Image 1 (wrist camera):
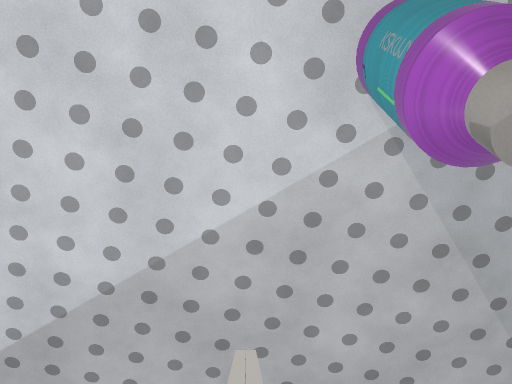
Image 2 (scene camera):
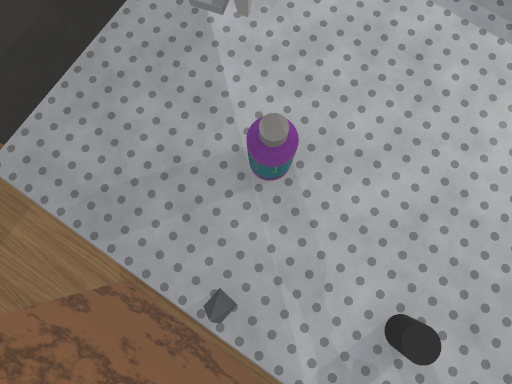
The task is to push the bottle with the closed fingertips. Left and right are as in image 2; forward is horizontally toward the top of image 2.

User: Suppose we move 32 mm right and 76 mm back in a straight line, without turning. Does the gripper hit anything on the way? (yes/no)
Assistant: no
